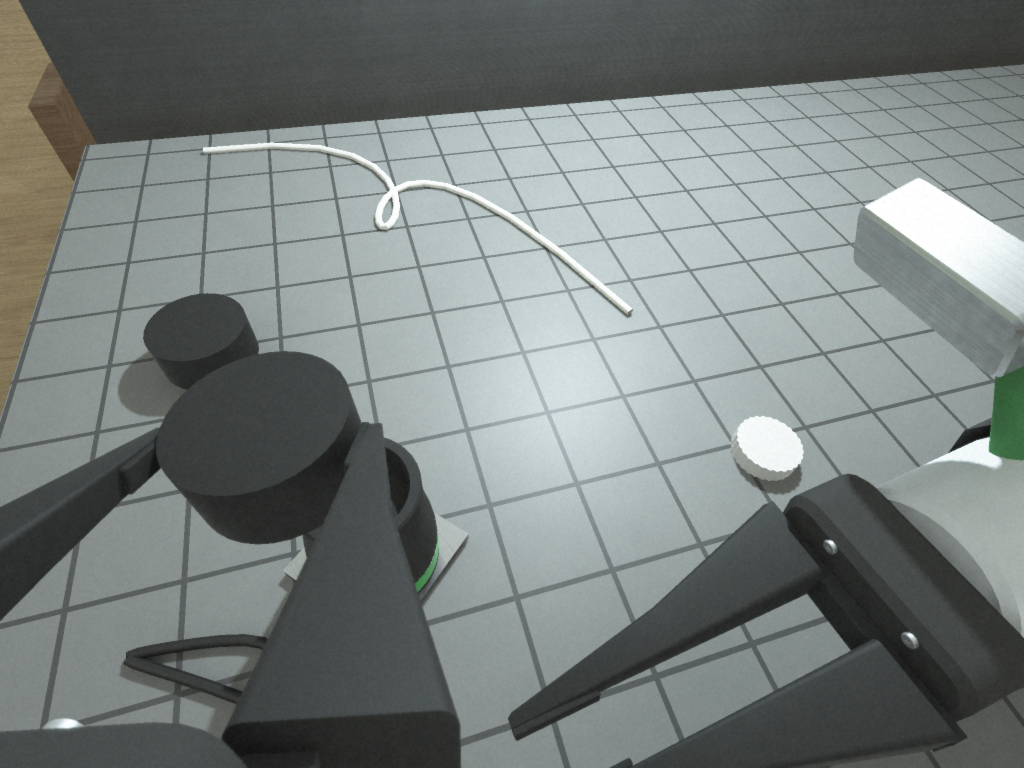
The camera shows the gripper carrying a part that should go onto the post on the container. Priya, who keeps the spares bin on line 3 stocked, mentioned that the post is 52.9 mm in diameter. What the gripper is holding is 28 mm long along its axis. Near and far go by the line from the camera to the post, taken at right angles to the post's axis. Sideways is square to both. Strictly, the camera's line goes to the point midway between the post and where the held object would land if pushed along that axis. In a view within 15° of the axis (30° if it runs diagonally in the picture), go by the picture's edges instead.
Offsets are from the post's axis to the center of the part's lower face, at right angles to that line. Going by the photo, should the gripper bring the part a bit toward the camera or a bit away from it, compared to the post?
A bit away from the camera, 2.3 mm.
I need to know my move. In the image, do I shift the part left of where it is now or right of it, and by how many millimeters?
Right of it, 20.2 mm
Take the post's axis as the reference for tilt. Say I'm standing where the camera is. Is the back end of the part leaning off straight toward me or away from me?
Away
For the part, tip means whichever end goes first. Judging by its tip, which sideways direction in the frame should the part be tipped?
Left
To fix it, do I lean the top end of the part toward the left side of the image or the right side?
Right side
